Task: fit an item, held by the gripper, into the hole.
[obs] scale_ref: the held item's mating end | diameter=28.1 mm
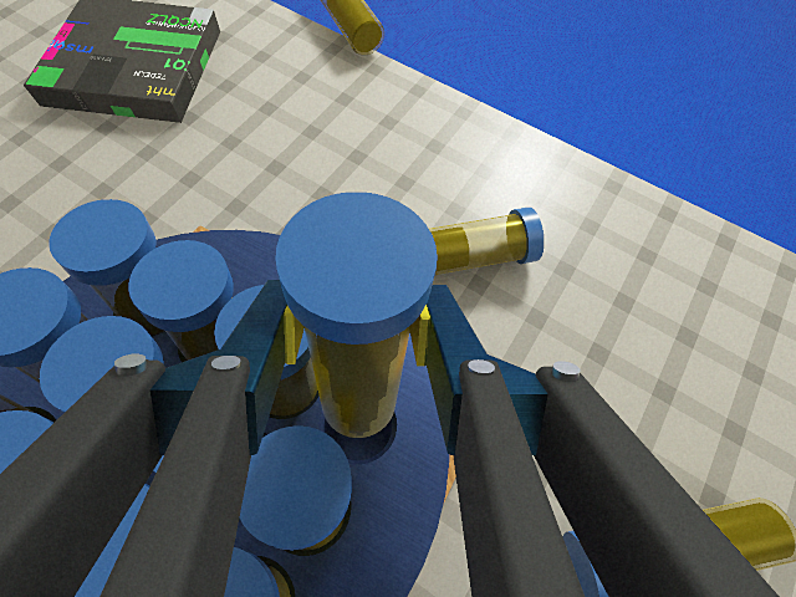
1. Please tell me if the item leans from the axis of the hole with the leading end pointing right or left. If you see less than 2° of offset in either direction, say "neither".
neither
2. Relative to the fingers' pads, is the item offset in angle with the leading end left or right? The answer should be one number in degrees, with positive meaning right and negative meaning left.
+1
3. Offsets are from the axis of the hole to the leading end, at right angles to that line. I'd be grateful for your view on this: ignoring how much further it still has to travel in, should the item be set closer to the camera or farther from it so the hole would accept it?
closer
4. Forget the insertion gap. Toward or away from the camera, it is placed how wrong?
Too far away from the camera
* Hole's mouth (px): [358, 424]
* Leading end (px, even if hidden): [358, 401]
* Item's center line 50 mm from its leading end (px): [358, 347]
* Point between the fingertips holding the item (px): [358, 304]
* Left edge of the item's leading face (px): [325, 401]
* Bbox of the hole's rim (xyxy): [323, 391, 392, 459]
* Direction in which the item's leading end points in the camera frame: [-0.07, 0.51, 0.86]
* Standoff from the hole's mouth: 25.2 mm
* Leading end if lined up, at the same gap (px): [358, 405]
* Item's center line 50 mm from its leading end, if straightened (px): [360, 347]
